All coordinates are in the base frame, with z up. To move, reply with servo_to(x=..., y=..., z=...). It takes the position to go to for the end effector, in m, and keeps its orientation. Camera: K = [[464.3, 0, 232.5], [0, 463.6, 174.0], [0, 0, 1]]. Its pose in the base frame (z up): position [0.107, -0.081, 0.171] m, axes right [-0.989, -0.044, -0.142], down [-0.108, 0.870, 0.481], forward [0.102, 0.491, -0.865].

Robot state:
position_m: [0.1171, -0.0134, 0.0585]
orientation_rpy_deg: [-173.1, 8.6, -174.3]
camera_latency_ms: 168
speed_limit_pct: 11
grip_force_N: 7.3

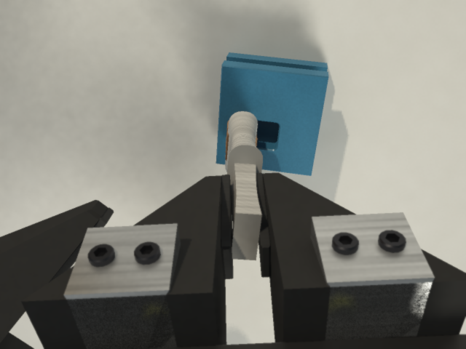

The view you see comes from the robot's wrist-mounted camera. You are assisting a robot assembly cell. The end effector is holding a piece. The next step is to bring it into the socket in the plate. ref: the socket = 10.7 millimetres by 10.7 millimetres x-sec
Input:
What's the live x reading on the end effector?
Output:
0.1171 m
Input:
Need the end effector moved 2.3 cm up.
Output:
servo_to(x=0.1171, y=-0.0134, z=0.0815)
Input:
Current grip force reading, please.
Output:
7.3 N
